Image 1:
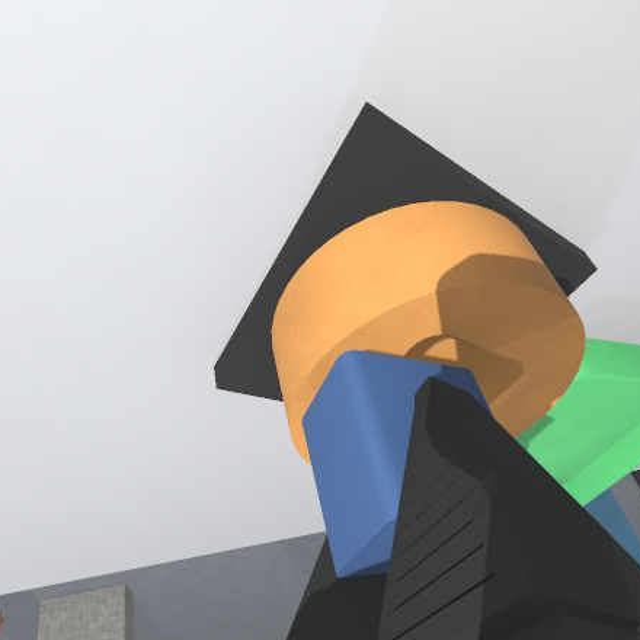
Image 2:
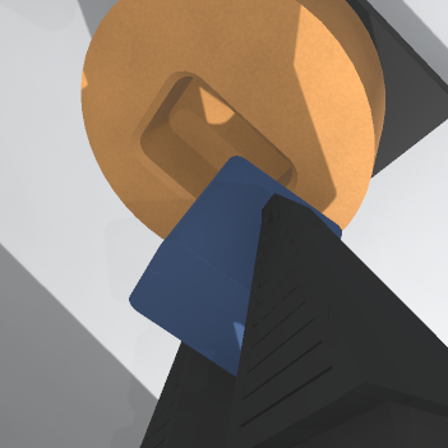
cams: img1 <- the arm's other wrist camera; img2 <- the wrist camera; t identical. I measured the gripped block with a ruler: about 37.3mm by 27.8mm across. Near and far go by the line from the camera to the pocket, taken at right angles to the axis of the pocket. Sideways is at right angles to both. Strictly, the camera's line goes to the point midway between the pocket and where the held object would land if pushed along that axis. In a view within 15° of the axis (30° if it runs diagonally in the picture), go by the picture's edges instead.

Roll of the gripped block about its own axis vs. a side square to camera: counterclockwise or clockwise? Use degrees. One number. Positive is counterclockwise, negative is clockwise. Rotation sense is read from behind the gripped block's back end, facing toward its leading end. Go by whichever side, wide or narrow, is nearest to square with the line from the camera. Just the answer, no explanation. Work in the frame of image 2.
-9.3
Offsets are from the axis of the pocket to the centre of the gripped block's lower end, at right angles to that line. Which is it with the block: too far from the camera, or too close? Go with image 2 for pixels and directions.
Too far from the camera, 2.5 mm.
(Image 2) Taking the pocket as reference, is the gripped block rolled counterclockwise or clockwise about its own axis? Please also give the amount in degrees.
Counterclockwise, 7.7°
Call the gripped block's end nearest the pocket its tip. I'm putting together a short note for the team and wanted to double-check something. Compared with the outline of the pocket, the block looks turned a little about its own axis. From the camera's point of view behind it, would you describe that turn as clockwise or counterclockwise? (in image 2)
Counterclockwise
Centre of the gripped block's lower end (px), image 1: (388, 398)
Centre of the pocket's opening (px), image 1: (448, 393)
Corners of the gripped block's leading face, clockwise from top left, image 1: (343, 347), (477, 370), (421, 435), (297, 426)
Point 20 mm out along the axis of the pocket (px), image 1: (473, 453)
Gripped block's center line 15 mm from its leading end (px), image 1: (405, 448)
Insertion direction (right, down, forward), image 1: [-0.27, -0.81, 0.52]
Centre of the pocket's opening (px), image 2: (210, 161)
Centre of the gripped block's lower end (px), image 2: (265, 223)
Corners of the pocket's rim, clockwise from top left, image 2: (182, 69), (298, 176), (233, 236), (131, 148)
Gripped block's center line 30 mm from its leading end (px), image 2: (228, 293)
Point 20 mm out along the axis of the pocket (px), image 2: (180, 196)
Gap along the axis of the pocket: 6.2 mm
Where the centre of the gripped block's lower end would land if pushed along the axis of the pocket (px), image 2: (271, 212)
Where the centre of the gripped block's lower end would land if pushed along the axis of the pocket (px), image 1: (381, 379)
